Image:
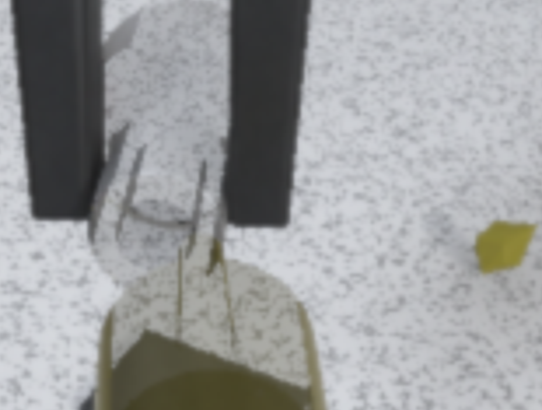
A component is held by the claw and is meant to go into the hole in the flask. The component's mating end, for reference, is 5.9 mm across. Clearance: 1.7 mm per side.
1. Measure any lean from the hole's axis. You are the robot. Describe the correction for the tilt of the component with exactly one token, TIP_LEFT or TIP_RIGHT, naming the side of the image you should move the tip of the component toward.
TIP_RIGHT
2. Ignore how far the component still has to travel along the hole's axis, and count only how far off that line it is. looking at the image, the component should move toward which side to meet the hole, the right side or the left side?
the left side
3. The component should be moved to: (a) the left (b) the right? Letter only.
a
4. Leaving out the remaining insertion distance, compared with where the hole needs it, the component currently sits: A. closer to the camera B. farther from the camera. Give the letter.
A
